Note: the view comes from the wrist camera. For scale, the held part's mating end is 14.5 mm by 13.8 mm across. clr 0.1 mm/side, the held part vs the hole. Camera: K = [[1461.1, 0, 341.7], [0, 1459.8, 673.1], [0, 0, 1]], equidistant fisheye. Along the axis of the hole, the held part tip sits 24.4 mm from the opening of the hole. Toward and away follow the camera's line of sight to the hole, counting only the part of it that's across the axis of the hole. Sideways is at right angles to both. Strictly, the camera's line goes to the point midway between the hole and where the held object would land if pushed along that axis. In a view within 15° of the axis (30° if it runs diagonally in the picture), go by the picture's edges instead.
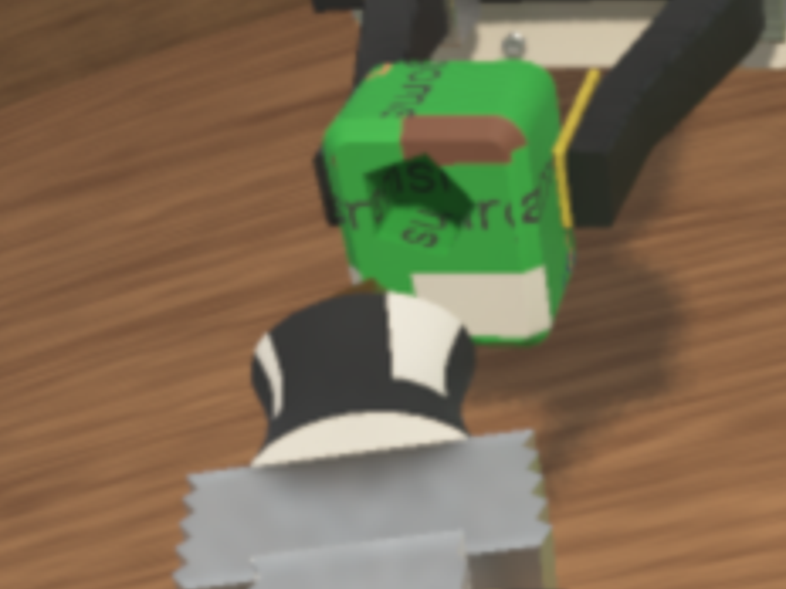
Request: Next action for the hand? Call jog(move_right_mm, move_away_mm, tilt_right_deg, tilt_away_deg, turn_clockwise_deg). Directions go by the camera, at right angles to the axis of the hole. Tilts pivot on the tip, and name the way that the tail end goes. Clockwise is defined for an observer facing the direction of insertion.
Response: jog(-1.1, -1.2, -14, 12, -1)
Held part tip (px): (362, 320)
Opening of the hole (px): (417, 205)
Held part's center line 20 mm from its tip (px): (364, 416)
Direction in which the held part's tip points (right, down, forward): [0.00, -0.68, 0.73]
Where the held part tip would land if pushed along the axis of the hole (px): (420, 216)
